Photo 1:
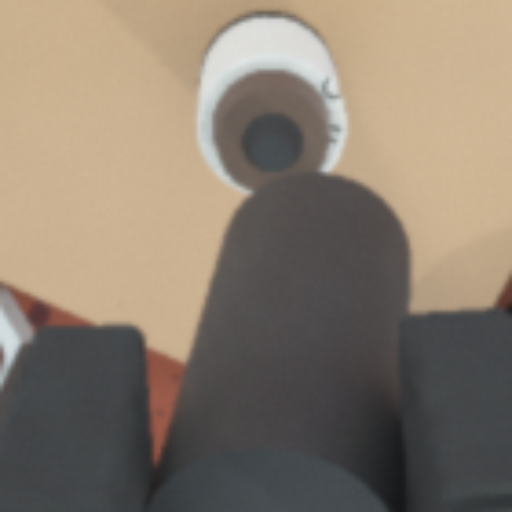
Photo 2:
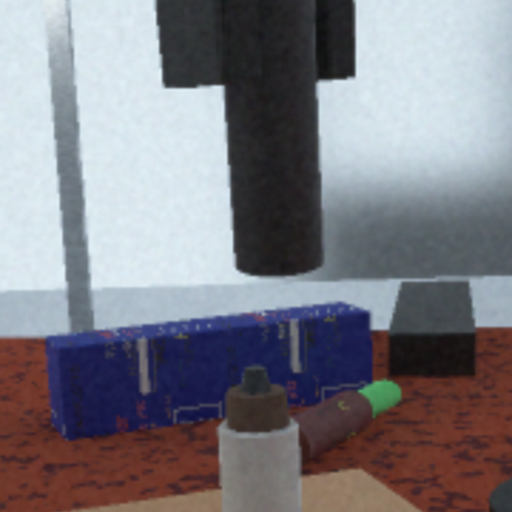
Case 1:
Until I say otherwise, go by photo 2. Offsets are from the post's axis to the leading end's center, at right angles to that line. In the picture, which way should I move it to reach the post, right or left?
left
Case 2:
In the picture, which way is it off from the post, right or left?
right
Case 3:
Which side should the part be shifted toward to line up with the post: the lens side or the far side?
the far side
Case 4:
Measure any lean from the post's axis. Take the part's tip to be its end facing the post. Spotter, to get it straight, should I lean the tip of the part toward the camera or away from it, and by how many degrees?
Toward the camera, 8°
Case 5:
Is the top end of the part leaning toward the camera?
Yes
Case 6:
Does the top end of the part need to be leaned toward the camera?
No
